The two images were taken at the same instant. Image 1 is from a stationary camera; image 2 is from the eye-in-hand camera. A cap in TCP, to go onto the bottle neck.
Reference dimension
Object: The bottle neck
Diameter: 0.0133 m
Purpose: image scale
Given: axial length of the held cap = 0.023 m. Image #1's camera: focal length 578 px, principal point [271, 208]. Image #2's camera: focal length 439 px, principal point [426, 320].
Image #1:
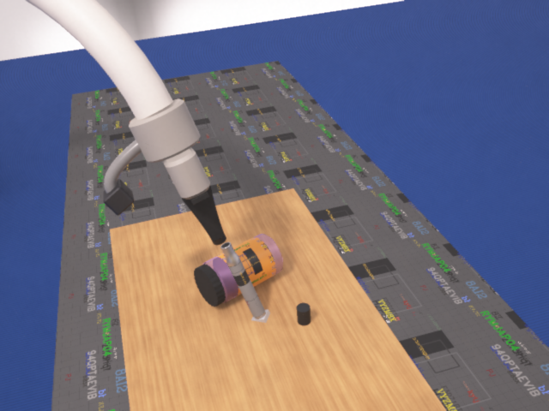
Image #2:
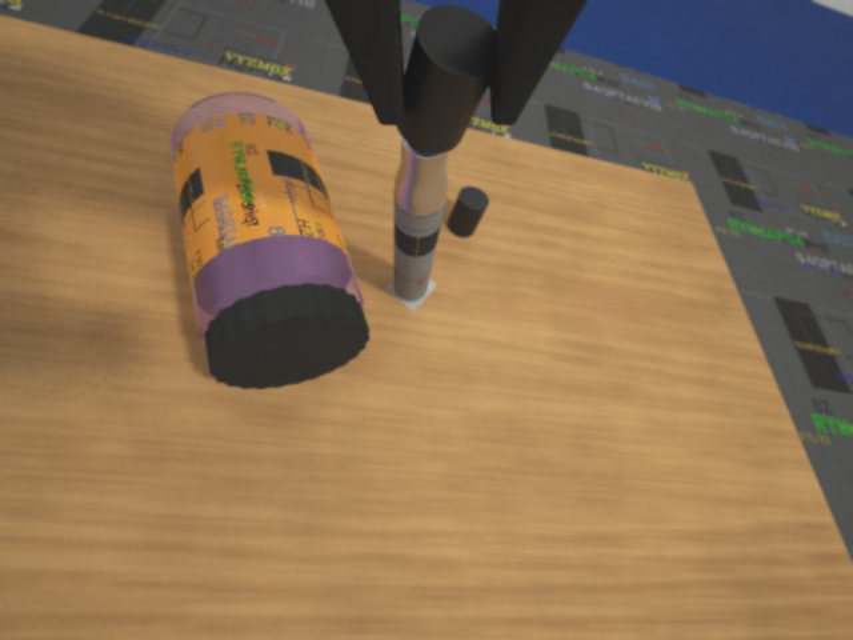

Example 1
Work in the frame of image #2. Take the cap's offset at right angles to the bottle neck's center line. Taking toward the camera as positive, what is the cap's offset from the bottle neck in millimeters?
3.8 mm

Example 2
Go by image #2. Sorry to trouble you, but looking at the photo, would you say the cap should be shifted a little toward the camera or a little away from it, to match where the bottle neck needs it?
away

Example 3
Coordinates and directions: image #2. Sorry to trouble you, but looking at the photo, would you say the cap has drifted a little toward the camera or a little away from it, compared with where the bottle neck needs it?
toward

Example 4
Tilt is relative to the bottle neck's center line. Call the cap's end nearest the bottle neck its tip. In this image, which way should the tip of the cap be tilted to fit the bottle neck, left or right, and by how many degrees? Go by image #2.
Right, 10.5 degrees
